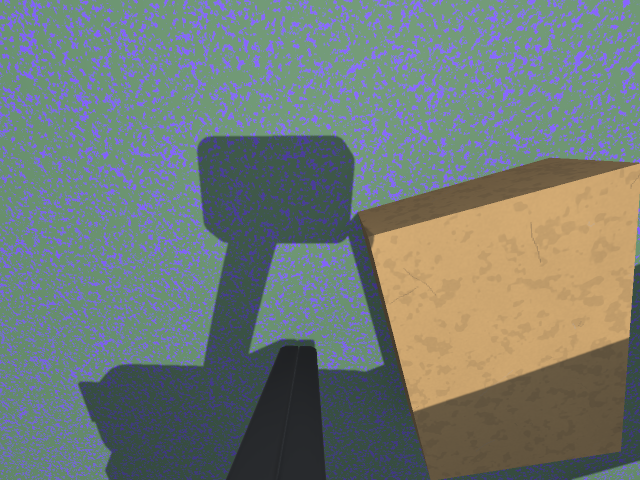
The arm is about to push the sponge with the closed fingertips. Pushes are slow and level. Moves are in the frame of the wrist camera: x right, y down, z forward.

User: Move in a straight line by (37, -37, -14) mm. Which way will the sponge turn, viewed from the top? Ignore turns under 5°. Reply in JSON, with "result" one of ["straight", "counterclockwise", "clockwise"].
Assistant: {"result": "clockwise"}
